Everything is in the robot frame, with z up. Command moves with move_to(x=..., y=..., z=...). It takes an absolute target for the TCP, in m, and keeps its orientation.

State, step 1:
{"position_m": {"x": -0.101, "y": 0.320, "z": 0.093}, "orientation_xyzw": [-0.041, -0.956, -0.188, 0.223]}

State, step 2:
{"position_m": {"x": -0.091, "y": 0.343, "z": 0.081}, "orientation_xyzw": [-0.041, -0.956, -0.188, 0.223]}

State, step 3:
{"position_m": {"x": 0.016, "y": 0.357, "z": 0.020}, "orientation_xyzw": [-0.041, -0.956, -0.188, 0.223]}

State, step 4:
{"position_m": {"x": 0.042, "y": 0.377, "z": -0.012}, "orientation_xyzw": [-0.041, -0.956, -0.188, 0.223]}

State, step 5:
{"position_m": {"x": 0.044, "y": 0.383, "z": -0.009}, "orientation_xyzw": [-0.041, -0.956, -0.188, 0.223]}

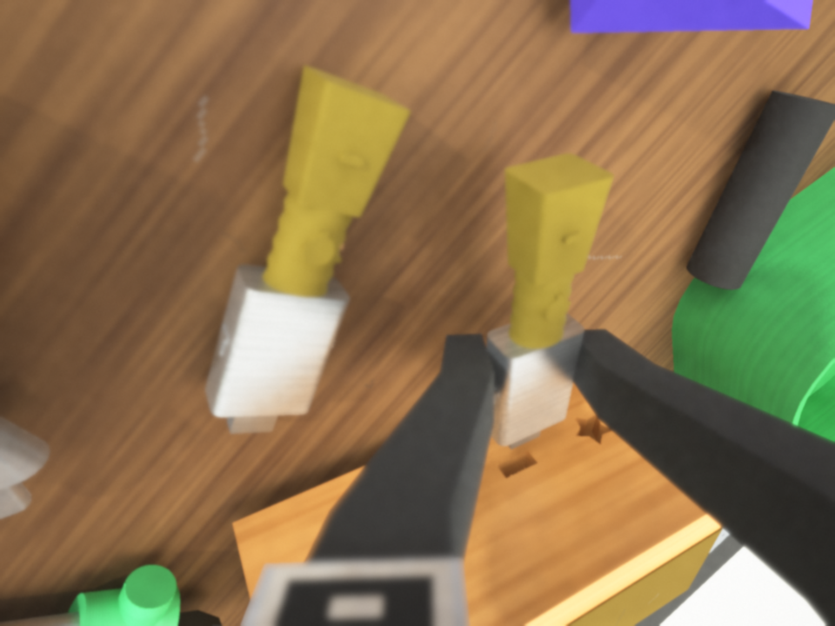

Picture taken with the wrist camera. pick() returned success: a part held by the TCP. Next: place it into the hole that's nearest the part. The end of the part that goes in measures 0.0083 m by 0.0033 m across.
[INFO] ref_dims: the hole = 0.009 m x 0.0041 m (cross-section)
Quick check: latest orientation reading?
[-0.041, -0.956, -0.188, 0.223]
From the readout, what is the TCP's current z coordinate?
-0.009 m
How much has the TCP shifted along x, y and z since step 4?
{"x": 0.002, "y": 0.006, "z": 0.003}
